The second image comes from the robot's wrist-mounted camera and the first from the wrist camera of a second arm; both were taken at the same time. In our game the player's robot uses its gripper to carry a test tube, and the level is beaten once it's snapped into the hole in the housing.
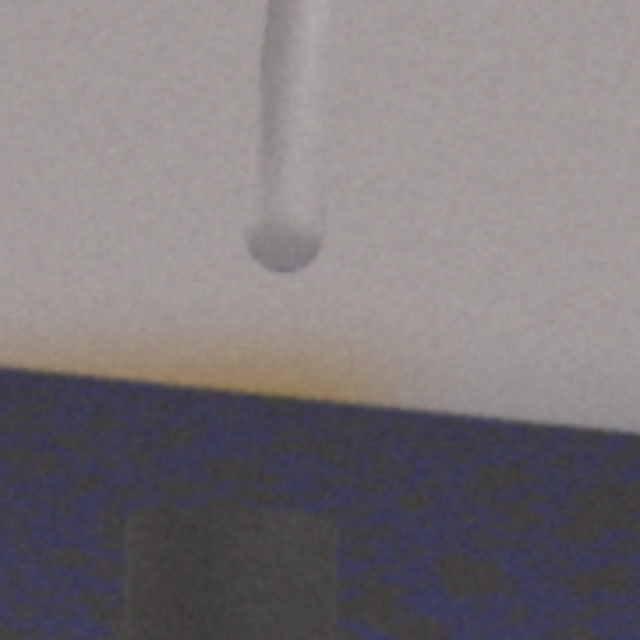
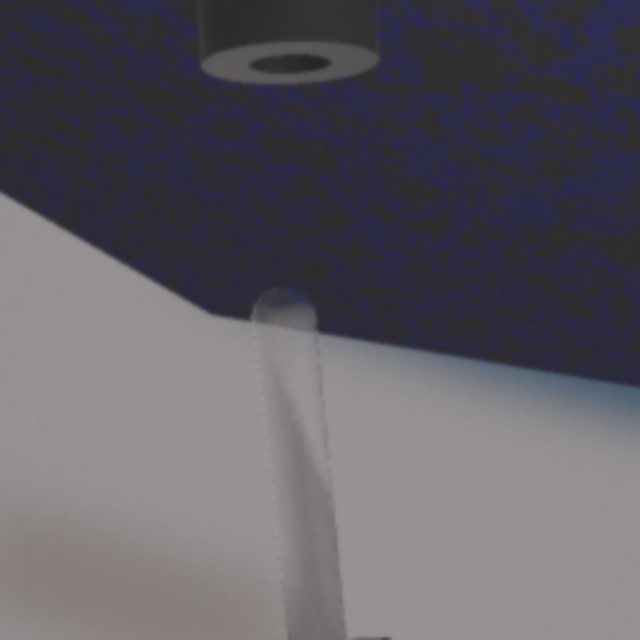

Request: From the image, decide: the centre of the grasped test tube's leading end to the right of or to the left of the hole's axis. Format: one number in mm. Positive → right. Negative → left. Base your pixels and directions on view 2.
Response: -3

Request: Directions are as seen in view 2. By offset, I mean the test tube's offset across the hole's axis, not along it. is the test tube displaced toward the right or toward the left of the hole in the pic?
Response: toward the left

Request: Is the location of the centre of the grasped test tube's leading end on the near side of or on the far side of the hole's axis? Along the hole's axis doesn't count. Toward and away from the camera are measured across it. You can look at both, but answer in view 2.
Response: Far side

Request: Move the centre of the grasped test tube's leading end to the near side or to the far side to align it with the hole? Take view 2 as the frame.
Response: Near side

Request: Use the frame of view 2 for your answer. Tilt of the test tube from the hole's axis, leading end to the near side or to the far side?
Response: Near side

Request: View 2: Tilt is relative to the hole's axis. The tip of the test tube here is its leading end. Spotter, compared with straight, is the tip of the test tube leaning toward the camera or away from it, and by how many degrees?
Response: Toward the camera, 5.8°
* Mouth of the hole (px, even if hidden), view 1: (232, 519)
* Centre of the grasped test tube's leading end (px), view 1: (280, 268)
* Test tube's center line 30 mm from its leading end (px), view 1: (303, 26)
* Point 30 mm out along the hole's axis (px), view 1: (241, 251)
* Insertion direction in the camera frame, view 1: [-0.03, 0.99, -0.15]
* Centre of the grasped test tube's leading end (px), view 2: (280, 288)
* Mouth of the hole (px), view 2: (290, 64)
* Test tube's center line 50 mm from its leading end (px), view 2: (315, 625)
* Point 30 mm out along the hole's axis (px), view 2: (300, 301)
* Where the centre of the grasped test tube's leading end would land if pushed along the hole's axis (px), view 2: (270, 71)
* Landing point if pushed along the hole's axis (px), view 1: (273, 520)

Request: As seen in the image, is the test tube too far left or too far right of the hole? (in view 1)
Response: Too far right

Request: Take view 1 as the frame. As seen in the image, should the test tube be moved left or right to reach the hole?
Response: Left
